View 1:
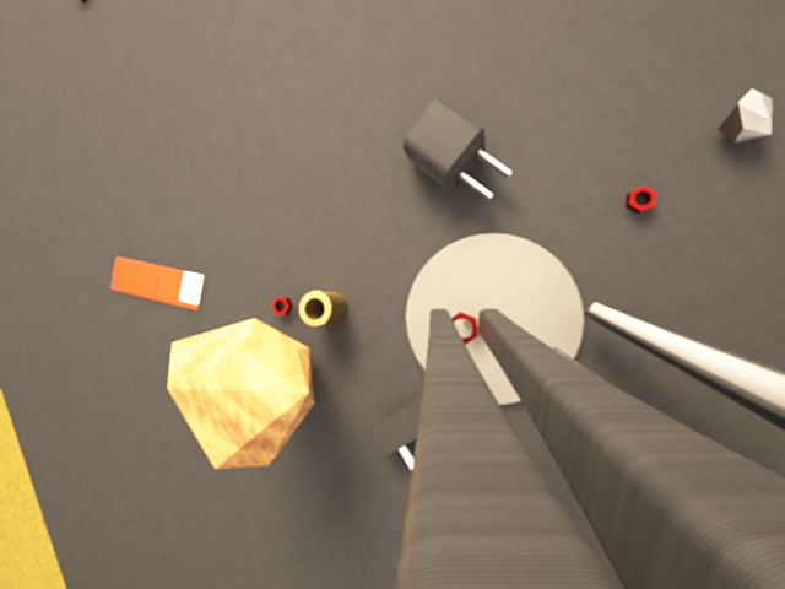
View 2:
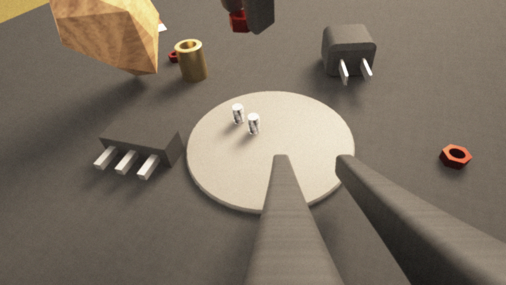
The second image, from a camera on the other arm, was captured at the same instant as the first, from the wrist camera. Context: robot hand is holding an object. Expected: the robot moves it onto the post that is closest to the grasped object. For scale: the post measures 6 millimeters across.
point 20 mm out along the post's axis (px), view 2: [249, 81]
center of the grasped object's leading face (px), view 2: [243, 27]
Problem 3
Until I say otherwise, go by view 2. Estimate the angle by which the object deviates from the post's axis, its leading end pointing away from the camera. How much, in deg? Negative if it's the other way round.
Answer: 0
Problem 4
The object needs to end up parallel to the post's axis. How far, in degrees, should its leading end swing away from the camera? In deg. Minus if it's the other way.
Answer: 0
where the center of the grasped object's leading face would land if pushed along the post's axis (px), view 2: [252, 114]
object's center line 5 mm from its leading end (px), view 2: [242, 14]
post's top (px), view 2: [253, 116]
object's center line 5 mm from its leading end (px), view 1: [462, 328]
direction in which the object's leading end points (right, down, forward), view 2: [0.07, 0.71, 0.70]
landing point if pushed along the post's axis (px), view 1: [467, 321]
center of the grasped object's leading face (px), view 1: [462, 327]
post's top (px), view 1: [470, 322]
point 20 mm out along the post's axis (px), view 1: [468, 325]
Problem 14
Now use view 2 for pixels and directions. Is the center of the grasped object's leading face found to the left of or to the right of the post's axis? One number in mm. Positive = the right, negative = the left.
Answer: -0.2
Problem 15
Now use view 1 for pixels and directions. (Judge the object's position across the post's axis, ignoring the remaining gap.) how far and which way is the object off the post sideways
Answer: 1.1 mm left
